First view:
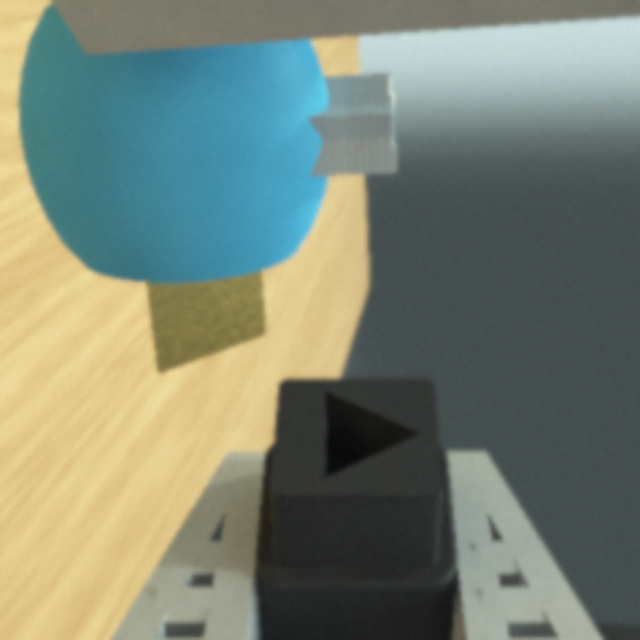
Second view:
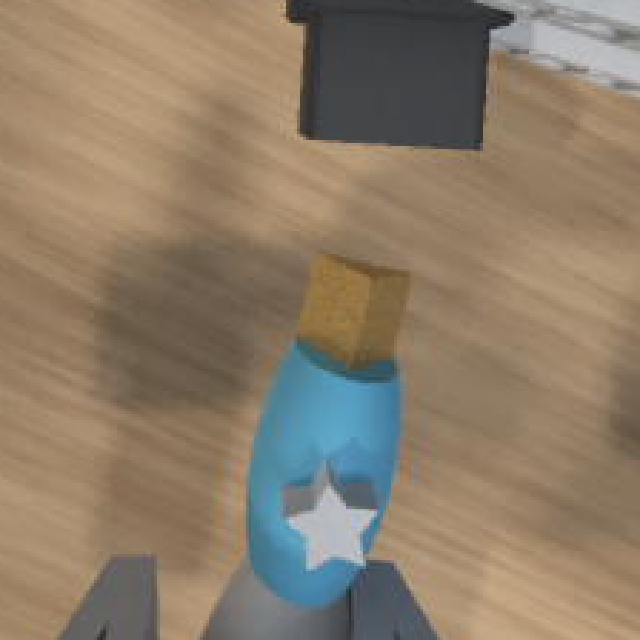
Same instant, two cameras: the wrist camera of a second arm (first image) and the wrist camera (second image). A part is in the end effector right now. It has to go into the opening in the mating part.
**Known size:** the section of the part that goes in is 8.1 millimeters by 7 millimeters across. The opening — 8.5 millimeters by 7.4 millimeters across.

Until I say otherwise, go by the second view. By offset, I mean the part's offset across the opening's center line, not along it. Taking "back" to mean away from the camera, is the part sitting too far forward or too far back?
too far back

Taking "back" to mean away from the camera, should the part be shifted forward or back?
forward

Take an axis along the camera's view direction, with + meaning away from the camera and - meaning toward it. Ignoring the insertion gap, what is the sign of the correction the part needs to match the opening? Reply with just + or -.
-

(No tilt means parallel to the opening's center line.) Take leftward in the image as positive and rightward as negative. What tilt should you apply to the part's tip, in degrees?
9.2°
